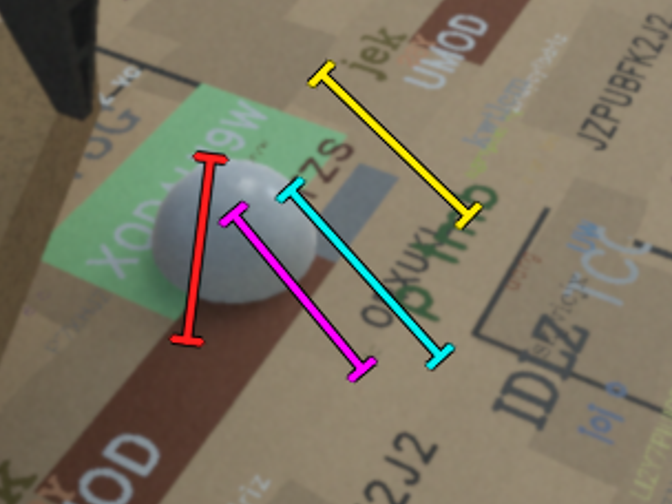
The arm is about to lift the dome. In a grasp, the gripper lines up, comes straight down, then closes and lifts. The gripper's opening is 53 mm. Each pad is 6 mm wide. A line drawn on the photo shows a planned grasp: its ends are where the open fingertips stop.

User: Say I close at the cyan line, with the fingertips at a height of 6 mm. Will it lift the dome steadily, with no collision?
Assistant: No.
